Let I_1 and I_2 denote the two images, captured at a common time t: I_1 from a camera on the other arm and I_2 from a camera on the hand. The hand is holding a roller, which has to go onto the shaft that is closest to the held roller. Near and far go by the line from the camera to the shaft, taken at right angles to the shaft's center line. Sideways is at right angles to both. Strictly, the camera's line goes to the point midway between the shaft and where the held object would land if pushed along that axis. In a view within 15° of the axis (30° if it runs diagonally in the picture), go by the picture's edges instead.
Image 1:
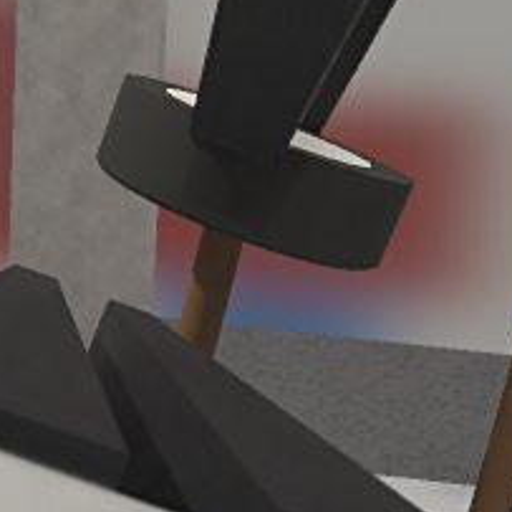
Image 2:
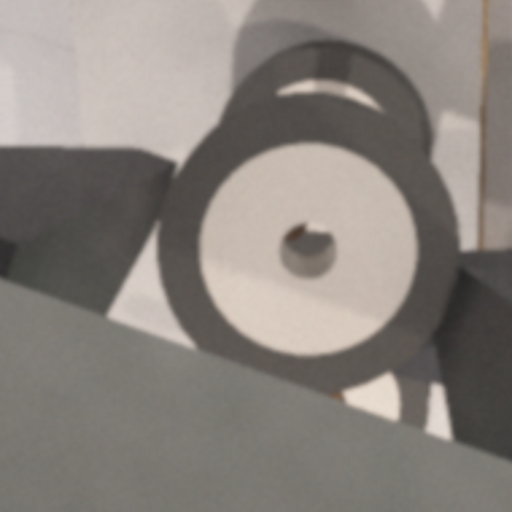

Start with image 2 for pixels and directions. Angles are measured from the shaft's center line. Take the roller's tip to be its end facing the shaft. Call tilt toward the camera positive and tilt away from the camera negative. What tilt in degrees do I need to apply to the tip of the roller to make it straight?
+8°
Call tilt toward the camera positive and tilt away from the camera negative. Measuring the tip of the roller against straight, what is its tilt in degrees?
-8°
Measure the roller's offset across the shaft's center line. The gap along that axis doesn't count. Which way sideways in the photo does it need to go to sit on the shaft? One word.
left
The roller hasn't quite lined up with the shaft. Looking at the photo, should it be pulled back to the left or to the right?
It should be pulled back to the left.
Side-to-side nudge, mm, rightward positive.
-4.0 mm
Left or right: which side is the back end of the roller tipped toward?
Right
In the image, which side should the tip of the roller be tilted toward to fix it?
Right
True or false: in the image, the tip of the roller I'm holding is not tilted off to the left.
False
